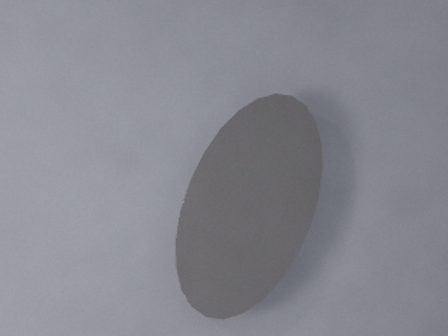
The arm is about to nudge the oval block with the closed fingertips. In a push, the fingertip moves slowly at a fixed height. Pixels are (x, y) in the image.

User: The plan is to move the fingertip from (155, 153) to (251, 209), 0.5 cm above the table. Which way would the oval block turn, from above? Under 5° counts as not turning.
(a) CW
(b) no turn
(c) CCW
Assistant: b

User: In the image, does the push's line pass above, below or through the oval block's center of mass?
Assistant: Through it

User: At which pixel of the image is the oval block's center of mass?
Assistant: (247, 205)

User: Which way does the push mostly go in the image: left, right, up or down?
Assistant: right
